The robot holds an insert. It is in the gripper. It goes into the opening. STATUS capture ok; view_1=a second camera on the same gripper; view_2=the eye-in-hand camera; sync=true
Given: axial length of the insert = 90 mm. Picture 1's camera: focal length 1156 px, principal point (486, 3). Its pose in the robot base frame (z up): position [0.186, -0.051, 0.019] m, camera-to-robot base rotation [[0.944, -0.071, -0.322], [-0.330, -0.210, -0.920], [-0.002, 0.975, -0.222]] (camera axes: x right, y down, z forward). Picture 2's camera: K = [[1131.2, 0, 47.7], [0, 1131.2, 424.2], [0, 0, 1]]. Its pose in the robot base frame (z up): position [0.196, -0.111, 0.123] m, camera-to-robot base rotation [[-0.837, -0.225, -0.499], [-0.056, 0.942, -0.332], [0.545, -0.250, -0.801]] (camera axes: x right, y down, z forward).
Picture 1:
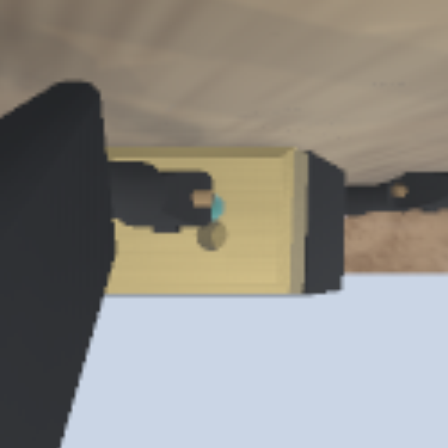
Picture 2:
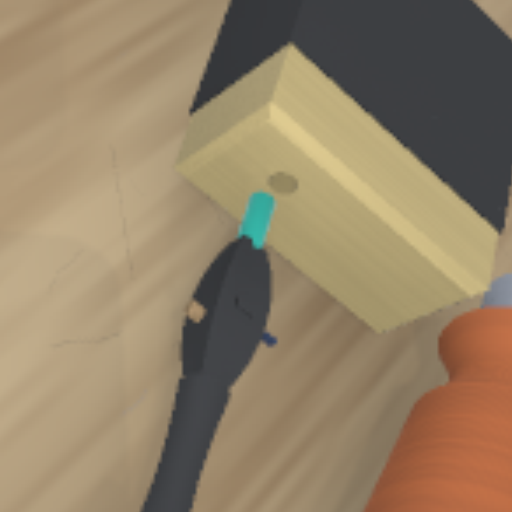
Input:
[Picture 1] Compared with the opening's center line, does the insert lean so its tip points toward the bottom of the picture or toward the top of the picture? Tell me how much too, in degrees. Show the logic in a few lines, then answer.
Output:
Tip at (211, 207)
30 mm back along its center line: (151, 195)
If it were straight, that would be at (151, 195)
The difference has a component of 0.0 px toward the bottom of the picture
At about 8.11 px/mm, that's 0.0 / 8.11 = 0.0 mm
Its rear end leans asin(0.0 / 30) = 0° that way
=> 0 degrees
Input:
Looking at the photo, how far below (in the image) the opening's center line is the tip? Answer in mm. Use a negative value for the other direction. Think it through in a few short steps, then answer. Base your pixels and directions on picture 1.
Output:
Tip at (211, 207), opening at (211, 235)
Gap along the axis ≈ 1.4 mm
Pushed straight in, it lands at (213, 208)
Its miss has a component of 27.1 px toward the top of the picture
Scale that way ≈ 6.74 px/mm
Offset = 27.1 / 6.74 = 4.0 mm
=> -4.0
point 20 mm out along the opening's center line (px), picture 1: (174, 231)
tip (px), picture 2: (262, 200)
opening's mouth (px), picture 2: (283, 183)
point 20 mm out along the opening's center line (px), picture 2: (253, 284)
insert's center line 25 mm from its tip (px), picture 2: (223, 327)
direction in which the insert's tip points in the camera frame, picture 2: [0.32, -0.82, 0.47]
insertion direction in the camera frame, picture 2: [0.32, -0.82, 0.47]
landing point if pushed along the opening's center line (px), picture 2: (264, 194)
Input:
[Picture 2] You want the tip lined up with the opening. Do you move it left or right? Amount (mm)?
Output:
right, 2.2 mm
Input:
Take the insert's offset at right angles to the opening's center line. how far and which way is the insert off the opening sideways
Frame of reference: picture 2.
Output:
2.2 mm left
